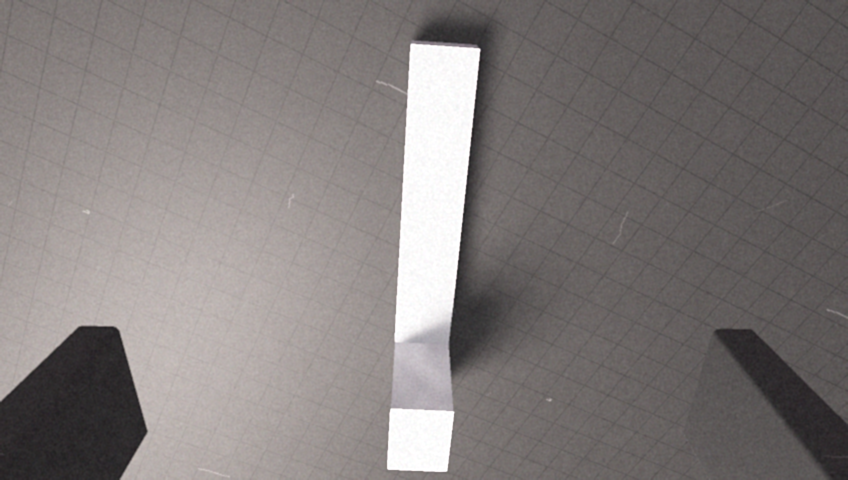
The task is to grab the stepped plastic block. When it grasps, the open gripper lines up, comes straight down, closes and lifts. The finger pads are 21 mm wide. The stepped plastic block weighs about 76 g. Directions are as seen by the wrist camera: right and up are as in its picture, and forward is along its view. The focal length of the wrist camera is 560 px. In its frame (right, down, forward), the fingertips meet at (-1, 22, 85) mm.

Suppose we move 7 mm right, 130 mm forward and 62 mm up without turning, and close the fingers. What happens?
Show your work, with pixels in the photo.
Open fingertips: (328, 133) and (550, 135)
Their height above the table: 16 mm
Way in: clear.
Between the pads: nothing. They close 5 mm short of it.
Answer: The fingers miss it, and close on air.

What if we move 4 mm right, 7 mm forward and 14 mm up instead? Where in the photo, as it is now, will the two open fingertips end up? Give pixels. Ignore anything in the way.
(177, 285) and (699, 288)

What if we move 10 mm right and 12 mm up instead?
(198, 301) and (759, 304)

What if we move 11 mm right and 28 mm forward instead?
(260, 347) and (682, 349)

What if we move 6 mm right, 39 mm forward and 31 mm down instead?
(253, 476) and (637, 477)

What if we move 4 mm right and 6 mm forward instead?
(177, 374) and (703, 376)

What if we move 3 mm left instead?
(117, 383) and (679, 385)
